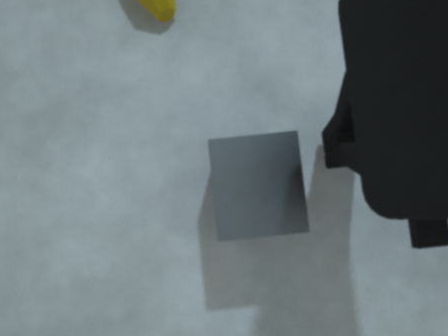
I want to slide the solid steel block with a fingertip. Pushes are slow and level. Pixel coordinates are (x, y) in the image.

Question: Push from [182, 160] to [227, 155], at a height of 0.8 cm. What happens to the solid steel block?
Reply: It slides, and turns clockwise by about 15° (seen from above).

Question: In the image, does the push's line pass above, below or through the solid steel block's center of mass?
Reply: Above it

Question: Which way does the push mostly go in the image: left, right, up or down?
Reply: right
